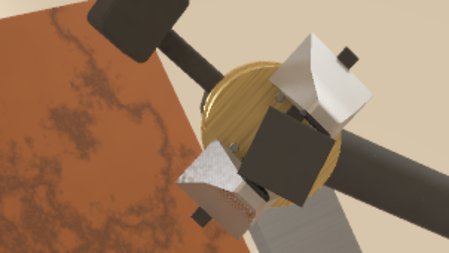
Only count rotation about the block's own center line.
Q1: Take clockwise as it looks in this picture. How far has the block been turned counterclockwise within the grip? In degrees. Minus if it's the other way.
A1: 16.6

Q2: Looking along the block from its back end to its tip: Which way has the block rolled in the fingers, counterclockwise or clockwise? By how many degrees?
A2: Clockwise, 16.6 deg

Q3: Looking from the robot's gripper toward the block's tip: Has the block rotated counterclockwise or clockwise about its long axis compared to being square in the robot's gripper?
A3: Clockwise
